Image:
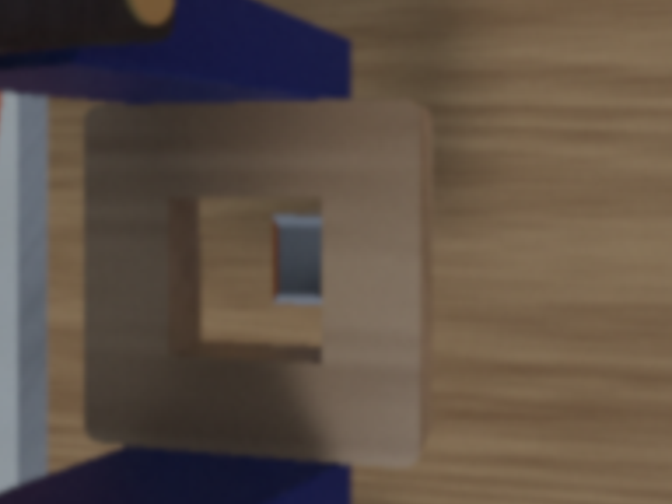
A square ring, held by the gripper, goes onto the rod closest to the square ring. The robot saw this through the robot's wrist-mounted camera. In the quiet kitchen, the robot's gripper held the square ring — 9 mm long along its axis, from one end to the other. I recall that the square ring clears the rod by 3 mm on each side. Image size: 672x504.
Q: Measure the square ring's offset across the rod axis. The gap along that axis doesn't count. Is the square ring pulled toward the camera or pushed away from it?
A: pushed

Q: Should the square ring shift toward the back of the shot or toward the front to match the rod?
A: Toward the front
